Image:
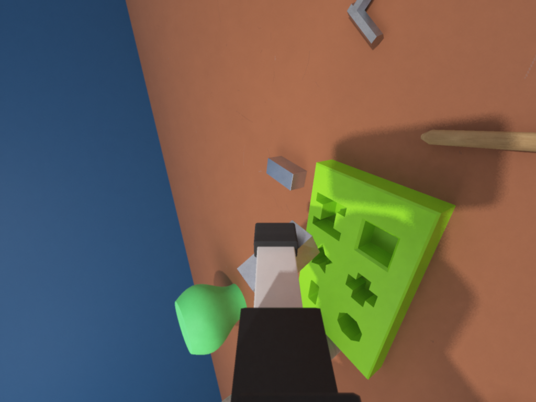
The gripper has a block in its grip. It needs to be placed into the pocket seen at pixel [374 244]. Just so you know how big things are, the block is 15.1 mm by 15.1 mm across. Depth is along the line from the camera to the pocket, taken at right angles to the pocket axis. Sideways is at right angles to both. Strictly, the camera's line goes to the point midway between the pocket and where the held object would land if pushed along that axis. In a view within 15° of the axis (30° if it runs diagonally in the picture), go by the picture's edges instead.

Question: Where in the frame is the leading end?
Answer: (306, 236)
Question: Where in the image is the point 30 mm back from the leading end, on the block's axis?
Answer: (261, 276)
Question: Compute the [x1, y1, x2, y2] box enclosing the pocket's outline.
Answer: [356, 221, 396, 268]
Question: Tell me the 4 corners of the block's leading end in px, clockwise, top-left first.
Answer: (292, 219), (312, 235), (320, 252), (300, 236)
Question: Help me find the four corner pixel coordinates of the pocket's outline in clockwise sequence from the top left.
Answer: (363, 221), (396, 239), (386, 268), (356, 249)
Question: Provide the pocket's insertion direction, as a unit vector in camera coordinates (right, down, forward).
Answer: [0.82, -0.22, 0.52]
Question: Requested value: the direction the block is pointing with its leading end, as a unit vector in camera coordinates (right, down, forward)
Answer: [0.75, -0.63, 0.19]
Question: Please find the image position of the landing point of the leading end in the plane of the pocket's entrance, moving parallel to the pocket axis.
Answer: (360, 214)
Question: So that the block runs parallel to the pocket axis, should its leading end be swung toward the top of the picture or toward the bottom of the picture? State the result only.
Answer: down
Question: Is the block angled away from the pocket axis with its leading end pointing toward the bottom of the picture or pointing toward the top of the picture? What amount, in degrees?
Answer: up, 17°
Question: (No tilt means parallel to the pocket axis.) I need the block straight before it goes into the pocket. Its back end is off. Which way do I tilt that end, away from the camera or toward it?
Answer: Toward the camera.
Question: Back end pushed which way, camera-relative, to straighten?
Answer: Toward the camera.
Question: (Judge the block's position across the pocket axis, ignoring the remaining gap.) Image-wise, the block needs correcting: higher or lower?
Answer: Lower
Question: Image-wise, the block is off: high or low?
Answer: High
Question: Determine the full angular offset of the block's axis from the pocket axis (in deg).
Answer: 31°
